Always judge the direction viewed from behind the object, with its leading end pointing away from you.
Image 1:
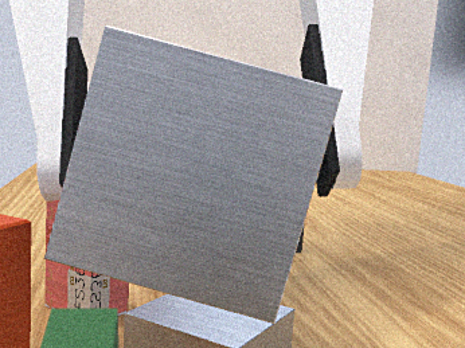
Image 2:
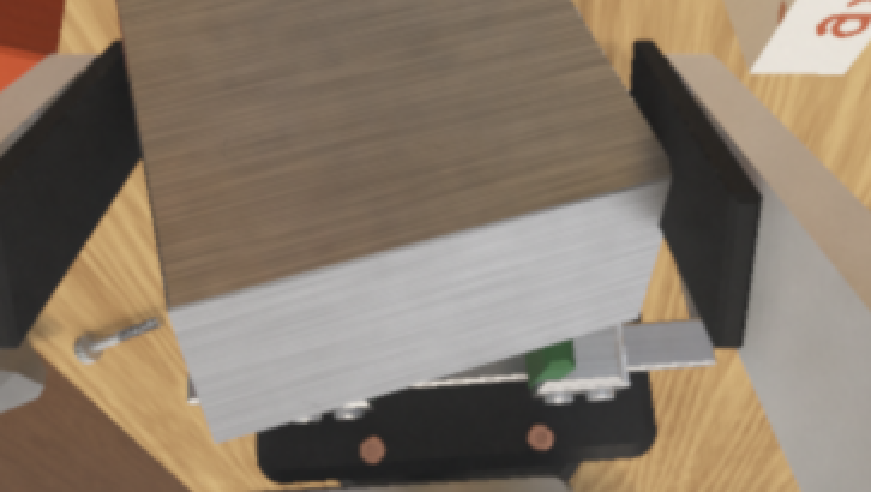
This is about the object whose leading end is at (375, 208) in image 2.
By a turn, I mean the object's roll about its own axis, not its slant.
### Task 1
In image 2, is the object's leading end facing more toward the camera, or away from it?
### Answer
away
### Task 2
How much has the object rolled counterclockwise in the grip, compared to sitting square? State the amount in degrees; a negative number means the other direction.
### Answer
18
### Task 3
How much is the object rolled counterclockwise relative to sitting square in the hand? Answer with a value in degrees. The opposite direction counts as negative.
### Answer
18
